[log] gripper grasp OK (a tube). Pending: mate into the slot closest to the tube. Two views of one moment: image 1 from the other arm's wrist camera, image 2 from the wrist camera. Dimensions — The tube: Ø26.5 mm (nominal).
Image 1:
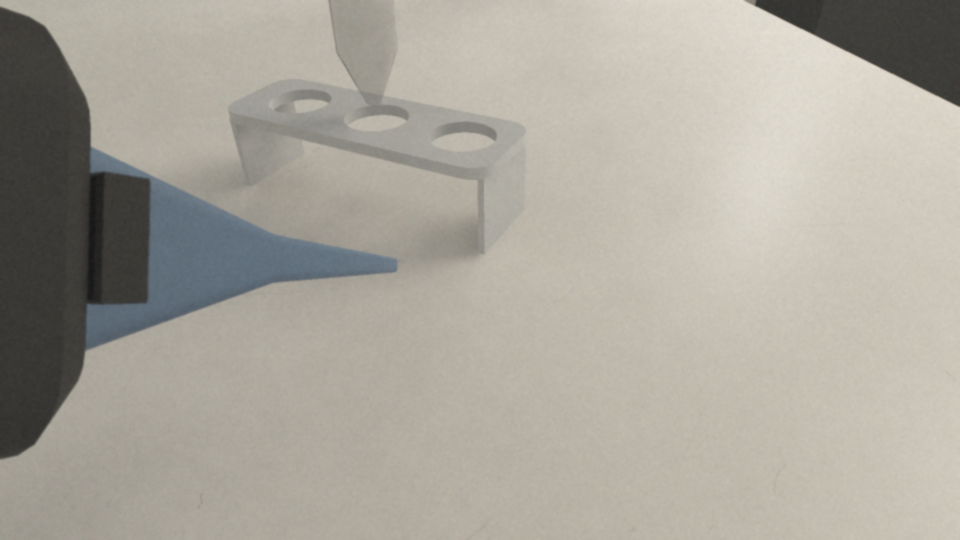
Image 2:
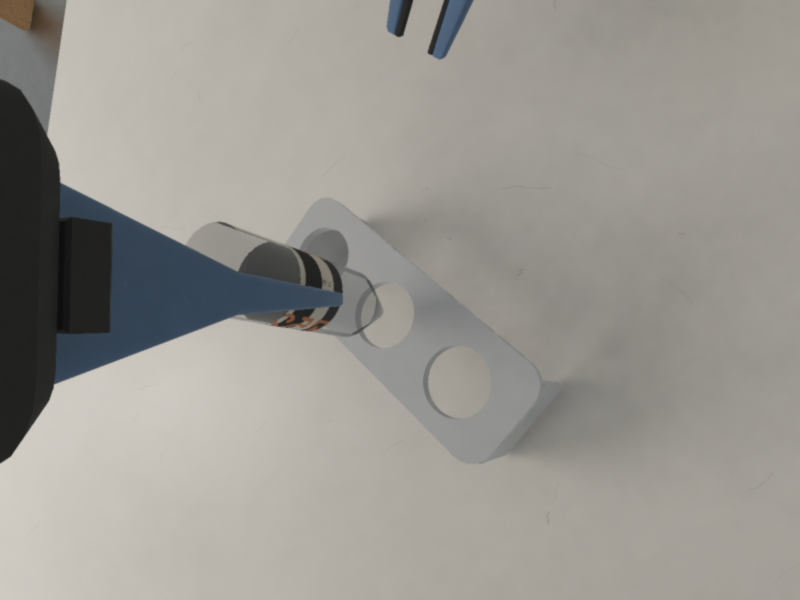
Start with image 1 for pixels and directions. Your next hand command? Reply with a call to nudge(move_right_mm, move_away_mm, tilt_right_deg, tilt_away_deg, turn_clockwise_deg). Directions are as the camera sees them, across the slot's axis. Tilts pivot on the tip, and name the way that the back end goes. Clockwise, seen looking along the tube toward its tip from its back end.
nudge(0.6, 0.4, 0, 0, 0)
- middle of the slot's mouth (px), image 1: (376, 117)
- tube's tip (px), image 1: (373, 102)
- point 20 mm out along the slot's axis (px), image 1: (371, 74)
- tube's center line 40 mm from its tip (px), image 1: (362, 9)
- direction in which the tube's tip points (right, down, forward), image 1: [0.01, 0.80, 0.60]
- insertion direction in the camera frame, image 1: [0.01, 0.80, 0.60]
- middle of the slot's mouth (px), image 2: (383, 314)
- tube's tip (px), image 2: (376, 311)
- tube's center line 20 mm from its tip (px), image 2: (351, 304)
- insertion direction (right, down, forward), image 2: [0.45, 0.14, 0.88]
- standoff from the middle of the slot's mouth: 7.4 mm
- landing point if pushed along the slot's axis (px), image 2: (384, 313)
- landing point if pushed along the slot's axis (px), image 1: (375, 117)
